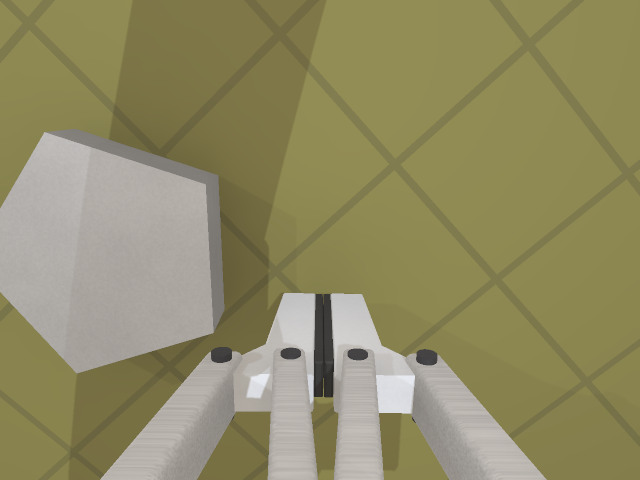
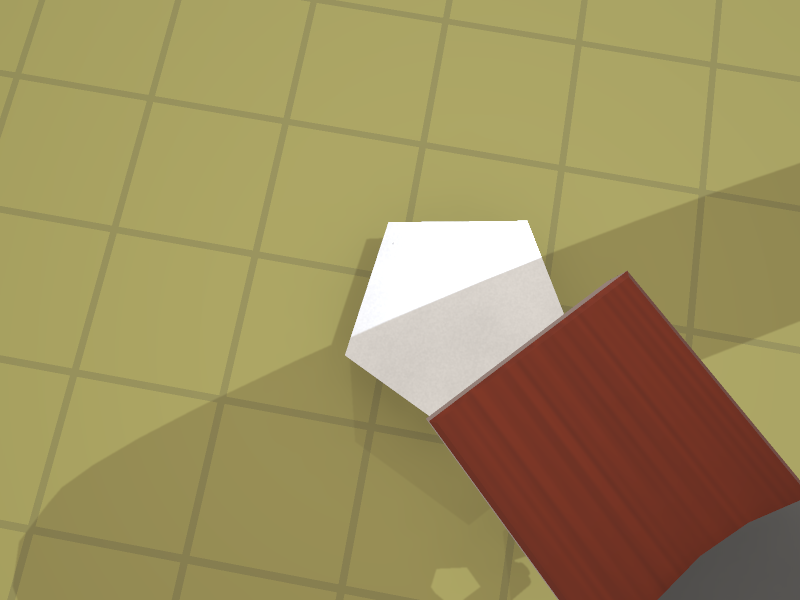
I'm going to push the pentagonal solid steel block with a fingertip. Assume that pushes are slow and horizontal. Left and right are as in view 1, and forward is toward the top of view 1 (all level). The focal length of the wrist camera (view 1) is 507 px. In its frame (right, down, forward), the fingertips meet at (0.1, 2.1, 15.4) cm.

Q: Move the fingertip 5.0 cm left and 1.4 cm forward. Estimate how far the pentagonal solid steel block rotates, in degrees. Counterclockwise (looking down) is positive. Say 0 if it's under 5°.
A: 0

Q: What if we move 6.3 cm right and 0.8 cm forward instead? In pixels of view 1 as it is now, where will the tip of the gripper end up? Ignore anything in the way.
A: (533, 284)
